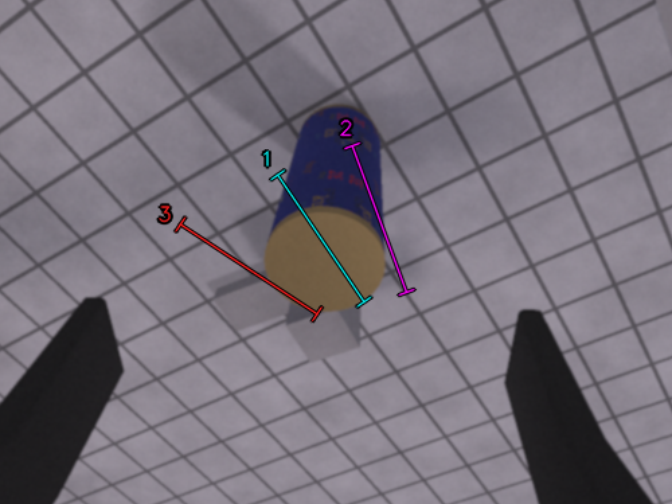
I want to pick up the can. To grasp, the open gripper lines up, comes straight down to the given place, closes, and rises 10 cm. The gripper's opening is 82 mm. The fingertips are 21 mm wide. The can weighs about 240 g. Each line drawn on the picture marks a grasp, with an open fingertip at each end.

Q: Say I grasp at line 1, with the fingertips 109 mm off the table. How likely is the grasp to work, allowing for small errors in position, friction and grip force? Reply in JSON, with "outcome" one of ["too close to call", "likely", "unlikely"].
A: {"outcome": "likely"}
